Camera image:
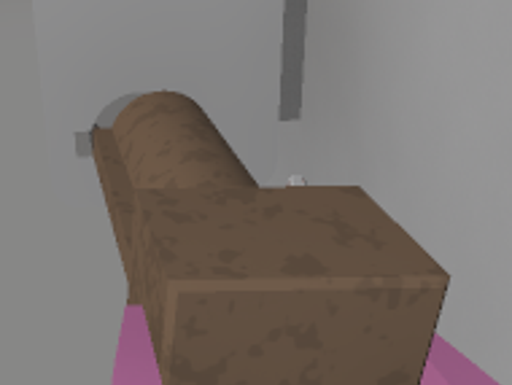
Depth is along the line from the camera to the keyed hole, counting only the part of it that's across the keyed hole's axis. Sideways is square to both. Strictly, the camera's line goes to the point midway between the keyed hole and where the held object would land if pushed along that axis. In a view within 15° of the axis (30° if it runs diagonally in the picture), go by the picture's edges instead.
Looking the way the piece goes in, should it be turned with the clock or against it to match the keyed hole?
Against it
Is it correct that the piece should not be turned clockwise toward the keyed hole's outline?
Yes
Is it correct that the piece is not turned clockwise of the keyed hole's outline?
No
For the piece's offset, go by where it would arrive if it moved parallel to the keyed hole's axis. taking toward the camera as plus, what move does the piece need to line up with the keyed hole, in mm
-4.4 mm
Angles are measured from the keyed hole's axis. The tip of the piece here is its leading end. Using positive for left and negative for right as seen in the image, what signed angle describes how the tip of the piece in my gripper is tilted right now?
2°
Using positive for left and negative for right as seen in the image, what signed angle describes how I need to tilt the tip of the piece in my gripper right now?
-2°
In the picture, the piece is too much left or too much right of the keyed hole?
Too much right
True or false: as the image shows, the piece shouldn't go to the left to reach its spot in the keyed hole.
False
